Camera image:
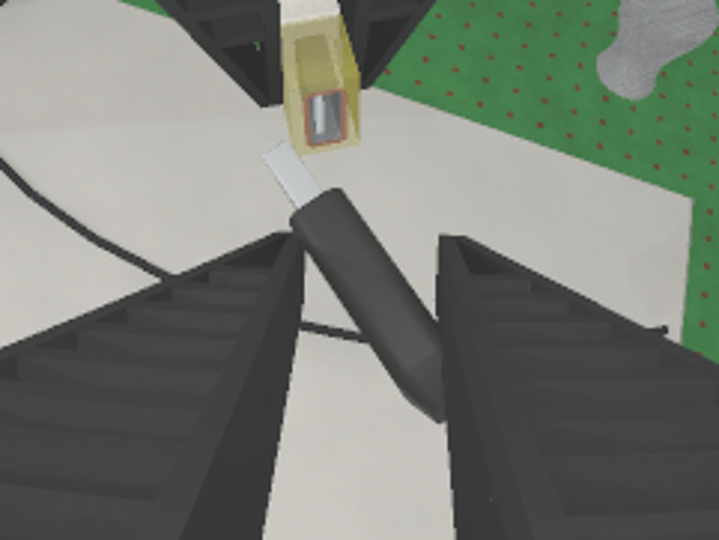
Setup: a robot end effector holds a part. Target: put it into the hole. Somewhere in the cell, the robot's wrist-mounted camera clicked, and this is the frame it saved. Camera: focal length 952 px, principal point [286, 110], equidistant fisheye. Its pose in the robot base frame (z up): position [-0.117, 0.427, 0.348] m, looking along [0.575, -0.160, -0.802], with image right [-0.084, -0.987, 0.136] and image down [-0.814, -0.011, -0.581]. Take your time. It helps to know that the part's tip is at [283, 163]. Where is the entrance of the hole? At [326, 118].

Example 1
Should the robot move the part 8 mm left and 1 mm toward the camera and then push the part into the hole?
Not yet. That move goes the wrong way. Swing the part's tail end 19° left and 4° toward the camera, pivoting on its tip. Roll it 13° clockwise, as seen from its tail end. Shift the part 8 mm right and 1 mm toward the camera. Then guide it straight in.

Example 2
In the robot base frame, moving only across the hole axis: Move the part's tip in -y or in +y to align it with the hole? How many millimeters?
-y, 7 mm

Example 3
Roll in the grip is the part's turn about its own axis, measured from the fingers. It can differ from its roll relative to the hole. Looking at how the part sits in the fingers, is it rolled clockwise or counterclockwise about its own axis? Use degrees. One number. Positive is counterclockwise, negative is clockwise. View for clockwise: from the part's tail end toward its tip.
+11

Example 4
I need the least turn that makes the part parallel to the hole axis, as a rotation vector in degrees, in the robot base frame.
[-1, -2, -19]
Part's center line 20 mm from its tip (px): [351, 262]
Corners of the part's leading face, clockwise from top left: [261, 154], [286, 138], [303, 170], [280, 186]
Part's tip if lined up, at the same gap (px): [333, 147]
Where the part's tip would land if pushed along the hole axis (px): [277, 134]
